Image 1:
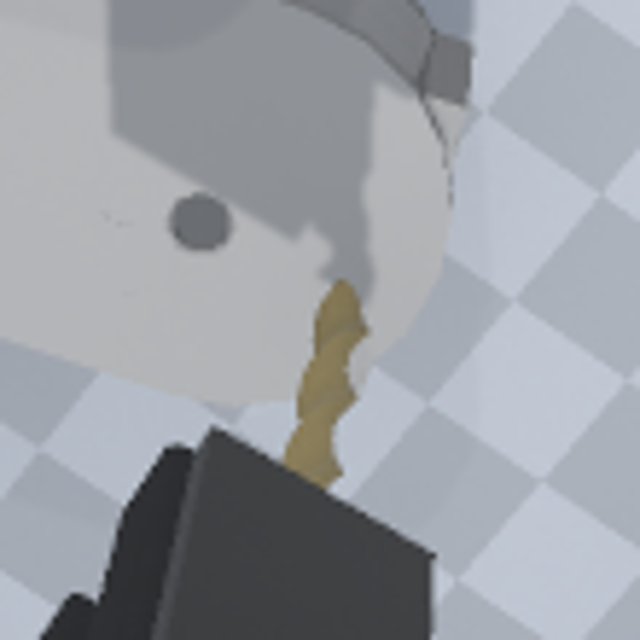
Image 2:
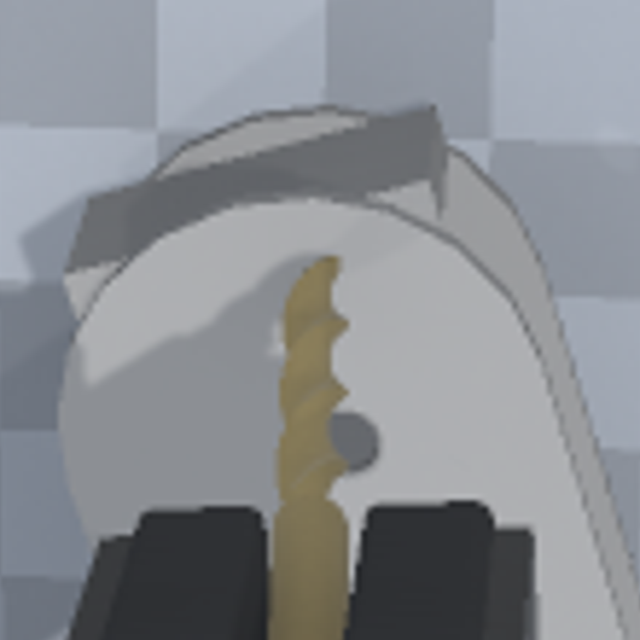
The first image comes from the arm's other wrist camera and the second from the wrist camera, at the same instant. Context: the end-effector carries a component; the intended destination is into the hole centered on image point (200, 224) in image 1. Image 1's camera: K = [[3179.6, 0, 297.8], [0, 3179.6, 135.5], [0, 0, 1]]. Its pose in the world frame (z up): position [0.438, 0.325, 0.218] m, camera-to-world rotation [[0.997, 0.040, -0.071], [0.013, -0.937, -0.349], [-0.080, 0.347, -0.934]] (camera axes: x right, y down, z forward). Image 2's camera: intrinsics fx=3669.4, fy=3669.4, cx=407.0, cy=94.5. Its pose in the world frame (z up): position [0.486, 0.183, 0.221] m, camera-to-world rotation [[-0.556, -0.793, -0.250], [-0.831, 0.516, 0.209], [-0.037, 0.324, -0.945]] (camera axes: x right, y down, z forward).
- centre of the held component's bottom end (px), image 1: (347, 304)
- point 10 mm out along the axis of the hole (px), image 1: (183, 281)
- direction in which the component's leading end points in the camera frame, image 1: [0.11, -0.39, 0.92]
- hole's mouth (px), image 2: (345, 445)
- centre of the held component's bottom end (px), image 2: (317, 279)
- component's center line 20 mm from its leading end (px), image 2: (313, 415)
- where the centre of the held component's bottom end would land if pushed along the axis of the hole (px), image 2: (318, 272)
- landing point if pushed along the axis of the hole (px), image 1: (348, 298)
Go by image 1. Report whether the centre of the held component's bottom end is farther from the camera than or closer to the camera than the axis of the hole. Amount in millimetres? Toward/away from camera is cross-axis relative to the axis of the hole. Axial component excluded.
3 mm farther
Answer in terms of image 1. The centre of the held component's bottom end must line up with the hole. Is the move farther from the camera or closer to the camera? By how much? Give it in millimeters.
3 mm closer
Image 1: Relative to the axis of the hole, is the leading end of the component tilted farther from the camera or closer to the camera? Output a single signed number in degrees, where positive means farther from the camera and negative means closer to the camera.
-3
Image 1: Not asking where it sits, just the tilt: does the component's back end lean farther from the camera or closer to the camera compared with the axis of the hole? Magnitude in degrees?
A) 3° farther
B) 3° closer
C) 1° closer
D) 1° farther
A
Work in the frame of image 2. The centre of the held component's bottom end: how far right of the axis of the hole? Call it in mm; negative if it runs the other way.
-3
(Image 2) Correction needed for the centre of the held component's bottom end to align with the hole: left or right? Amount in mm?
3 mm right
